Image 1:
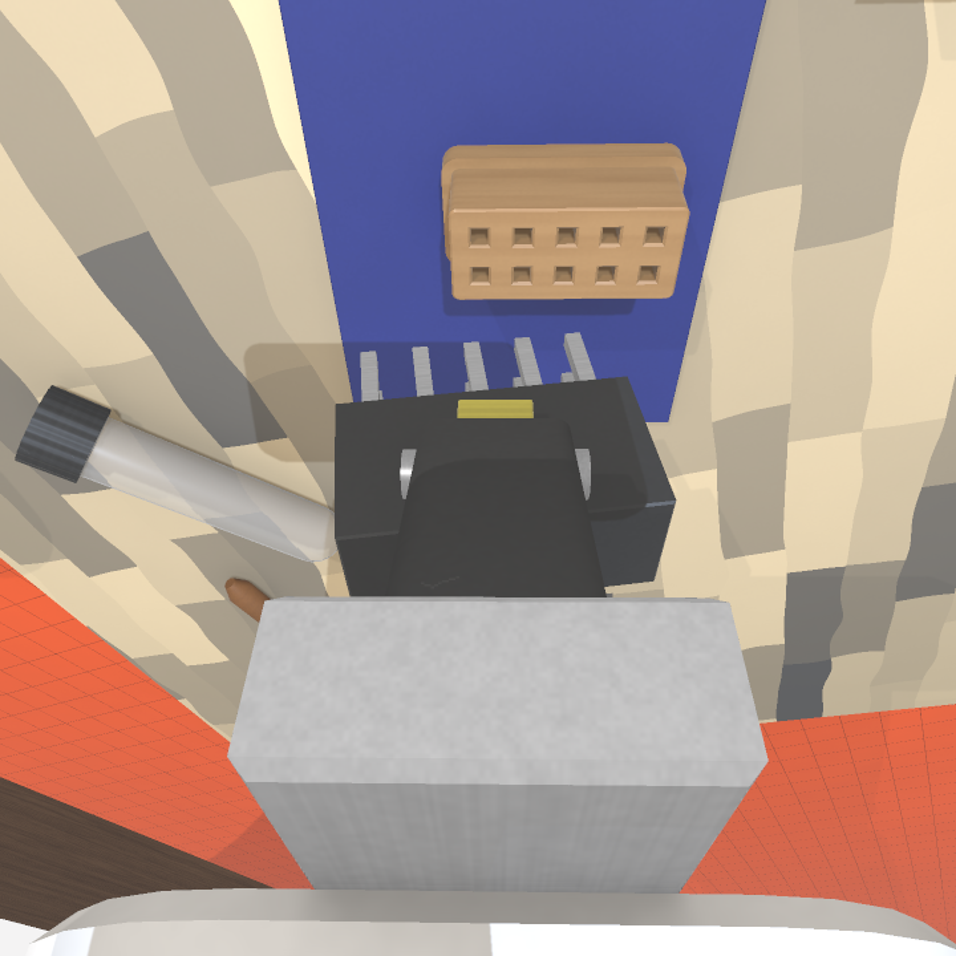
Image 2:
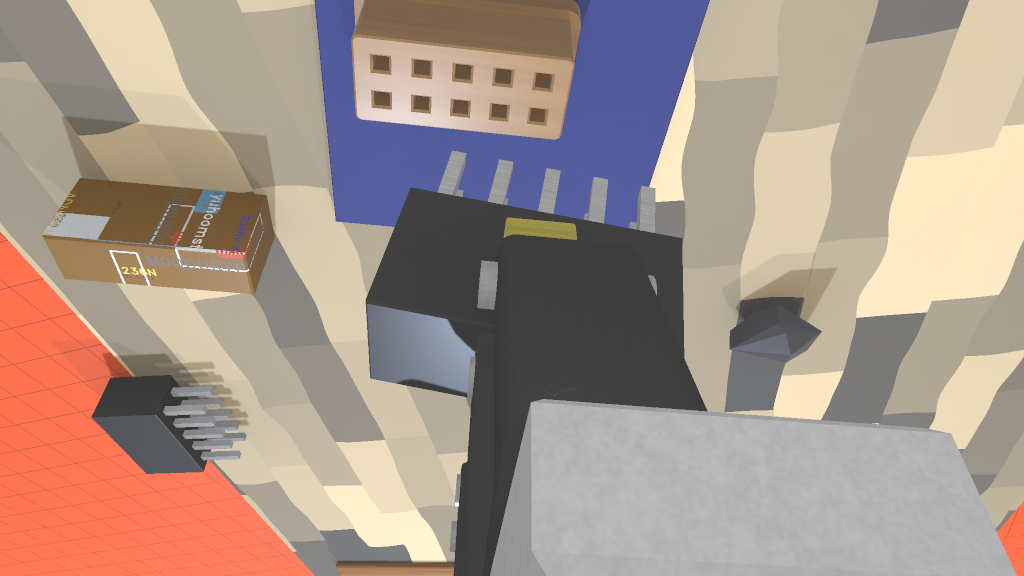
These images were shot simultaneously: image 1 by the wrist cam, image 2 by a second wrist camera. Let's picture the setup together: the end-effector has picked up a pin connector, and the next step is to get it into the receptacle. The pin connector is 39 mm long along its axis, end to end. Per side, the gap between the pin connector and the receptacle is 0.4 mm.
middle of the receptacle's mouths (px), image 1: (565, 257)
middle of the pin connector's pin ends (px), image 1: (471, 368)
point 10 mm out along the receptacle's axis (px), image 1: (569, 287)
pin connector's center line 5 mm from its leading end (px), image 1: (475, 388)
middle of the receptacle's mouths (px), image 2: (461, 91)
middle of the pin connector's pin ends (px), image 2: (549, 193)
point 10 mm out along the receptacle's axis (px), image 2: (458, 119)
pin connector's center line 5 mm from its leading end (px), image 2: (545, 212)
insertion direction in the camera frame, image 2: [0.02, -0.74, 0.67]
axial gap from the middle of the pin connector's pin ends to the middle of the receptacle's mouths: 30.7 mm
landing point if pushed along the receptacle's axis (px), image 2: (546, 94)
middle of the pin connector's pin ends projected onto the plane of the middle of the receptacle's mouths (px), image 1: (475, 263)
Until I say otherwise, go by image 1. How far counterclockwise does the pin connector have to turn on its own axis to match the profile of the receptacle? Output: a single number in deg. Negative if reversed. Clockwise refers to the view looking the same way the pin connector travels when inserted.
0
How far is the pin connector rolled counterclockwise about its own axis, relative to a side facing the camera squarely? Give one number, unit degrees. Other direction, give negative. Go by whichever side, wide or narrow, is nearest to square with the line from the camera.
-7
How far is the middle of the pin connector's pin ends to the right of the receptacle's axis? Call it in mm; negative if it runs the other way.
-17.0
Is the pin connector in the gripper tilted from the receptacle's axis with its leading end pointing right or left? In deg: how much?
8° left
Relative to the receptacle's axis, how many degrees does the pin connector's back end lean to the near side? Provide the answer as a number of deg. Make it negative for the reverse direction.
-1
